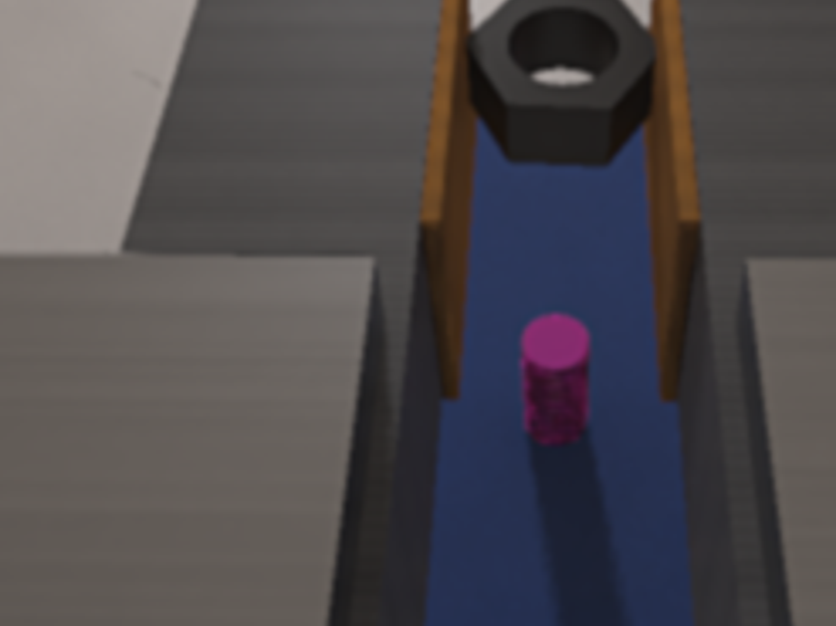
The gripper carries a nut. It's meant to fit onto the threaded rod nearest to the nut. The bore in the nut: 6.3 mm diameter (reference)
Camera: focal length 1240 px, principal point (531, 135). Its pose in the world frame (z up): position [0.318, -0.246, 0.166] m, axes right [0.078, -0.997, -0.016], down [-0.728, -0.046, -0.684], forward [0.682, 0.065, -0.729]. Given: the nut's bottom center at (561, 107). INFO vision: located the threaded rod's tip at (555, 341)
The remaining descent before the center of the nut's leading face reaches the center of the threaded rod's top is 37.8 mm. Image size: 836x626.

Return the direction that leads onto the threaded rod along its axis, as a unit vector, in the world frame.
[0.00, 0.00, -1.00]
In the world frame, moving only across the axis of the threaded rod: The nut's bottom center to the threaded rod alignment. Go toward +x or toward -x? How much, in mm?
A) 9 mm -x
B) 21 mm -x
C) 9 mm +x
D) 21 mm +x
C
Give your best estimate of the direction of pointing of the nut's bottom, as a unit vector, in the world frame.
[0.01, 0.01, -1.00]
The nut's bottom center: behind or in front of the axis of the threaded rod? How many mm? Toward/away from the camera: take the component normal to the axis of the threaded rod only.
In front, 9 mm
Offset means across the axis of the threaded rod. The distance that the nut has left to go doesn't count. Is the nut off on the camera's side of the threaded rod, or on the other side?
the camera's side
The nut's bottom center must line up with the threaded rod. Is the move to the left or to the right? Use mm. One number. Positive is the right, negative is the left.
0
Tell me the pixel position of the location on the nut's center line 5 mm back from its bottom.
(563, 45)
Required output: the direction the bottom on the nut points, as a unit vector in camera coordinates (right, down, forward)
[0.00, 0.68, 0.74]
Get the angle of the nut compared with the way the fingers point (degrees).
89 deg
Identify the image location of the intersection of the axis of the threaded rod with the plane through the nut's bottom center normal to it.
(555, 7)
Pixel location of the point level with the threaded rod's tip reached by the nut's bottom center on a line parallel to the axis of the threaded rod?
(560, 434)
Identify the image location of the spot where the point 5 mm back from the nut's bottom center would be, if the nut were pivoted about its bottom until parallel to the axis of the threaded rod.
(561, 44)
